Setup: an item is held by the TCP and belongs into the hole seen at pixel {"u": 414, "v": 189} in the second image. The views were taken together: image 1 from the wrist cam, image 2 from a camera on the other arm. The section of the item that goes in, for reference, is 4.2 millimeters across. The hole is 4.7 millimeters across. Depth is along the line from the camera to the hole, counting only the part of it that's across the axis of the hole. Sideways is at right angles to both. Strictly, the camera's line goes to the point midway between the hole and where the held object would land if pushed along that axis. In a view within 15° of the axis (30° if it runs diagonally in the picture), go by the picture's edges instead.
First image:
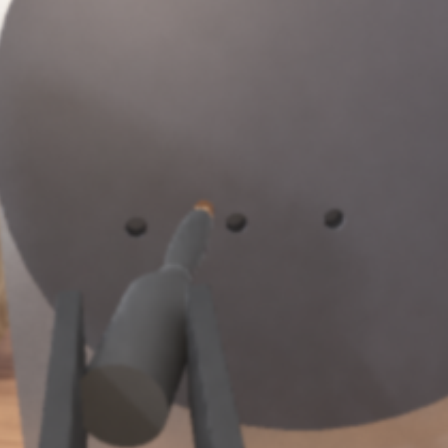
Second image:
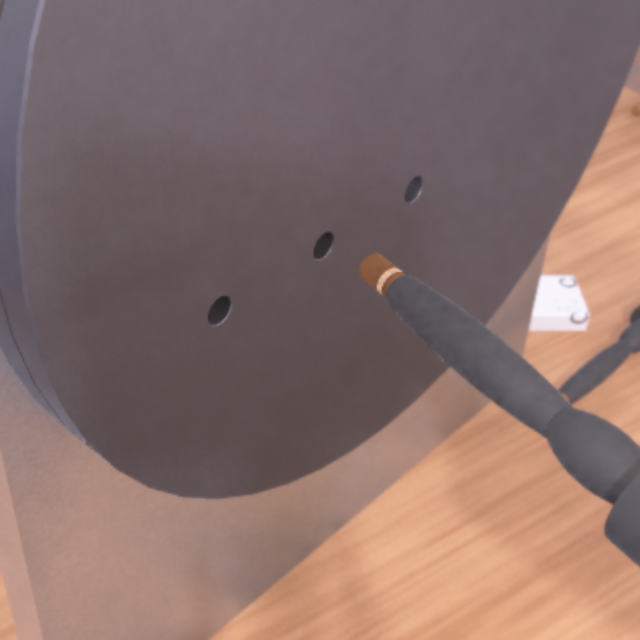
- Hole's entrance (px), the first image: (334, 219)
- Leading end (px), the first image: (204, 209)
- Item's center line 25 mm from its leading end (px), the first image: (186, 252)
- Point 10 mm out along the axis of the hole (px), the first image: (343, 234)
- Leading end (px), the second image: (370, 265)
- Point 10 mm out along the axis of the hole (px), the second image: (462, 212)
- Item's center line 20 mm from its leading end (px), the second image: (465, 344)
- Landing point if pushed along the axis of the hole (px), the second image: (287, 220)
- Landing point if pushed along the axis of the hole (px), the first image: (198, 187)
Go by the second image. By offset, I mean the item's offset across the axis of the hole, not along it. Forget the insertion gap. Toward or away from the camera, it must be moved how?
Away from the camera
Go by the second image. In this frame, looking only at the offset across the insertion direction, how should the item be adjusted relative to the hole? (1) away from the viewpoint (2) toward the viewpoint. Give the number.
1
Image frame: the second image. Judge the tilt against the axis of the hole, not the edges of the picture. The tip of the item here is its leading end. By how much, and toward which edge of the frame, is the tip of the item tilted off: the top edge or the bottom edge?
8° toward the top edge
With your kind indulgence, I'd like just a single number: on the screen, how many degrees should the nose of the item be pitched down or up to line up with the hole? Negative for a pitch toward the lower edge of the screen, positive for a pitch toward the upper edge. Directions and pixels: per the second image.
-8°
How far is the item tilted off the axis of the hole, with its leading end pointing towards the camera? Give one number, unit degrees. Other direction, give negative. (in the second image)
-10
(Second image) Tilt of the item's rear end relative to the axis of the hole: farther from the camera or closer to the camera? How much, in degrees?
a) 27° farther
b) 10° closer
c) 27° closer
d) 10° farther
b
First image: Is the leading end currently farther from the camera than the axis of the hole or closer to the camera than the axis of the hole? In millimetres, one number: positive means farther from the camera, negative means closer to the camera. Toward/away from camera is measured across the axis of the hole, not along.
-21
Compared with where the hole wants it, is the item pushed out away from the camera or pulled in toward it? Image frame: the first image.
Pulled in
